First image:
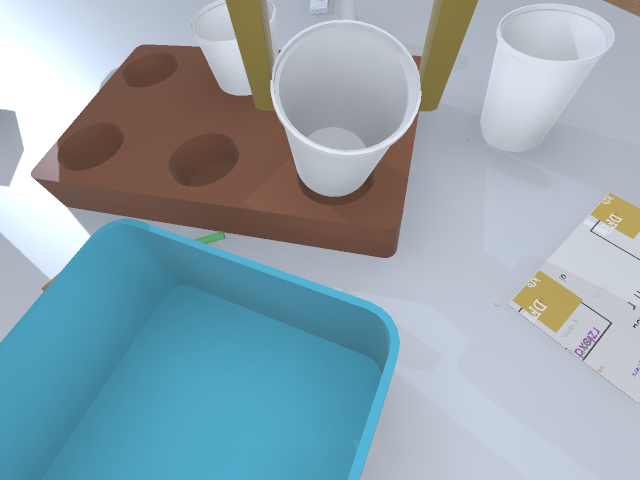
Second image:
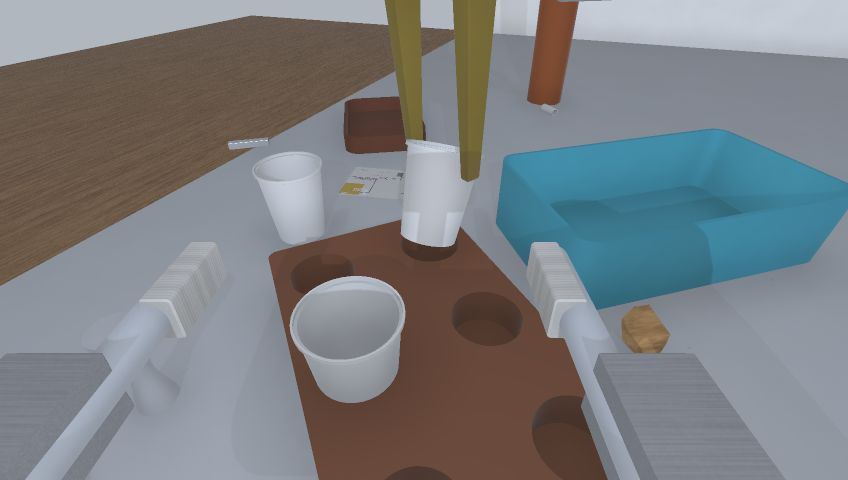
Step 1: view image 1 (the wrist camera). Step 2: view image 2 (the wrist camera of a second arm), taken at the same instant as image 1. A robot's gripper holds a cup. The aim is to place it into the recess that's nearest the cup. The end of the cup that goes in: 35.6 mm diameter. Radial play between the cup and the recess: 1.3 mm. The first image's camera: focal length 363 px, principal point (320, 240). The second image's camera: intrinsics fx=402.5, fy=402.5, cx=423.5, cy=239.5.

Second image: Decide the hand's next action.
Swing the cup's rear end 11° to the left and 19° nearer to the camera, pivoting on its bottom. Shift the cup 1.2 mm to the right and 2.0 mm further from the camera. Then slide it straight in.
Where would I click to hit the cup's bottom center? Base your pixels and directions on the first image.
(333, 160)
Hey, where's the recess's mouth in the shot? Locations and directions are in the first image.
(336, 173)
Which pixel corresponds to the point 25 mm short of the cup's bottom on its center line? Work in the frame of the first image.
(337, 134)
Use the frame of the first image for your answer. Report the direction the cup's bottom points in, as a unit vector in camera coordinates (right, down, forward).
[-0.04, 0.20, 0.98]
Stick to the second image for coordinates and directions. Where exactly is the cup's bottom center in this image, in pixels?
(427, 236)
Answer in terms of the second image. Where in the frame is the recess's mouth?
(429, 243)
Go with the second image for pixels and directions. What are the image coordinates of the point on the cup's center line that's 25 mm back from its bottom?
(435, 199)
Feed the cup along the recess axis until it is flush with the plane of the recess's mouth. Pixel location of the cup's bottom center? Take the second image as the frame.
(427, 245)
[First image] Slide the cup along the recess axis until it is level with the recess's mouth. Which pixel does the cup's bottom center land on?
(334, 170)
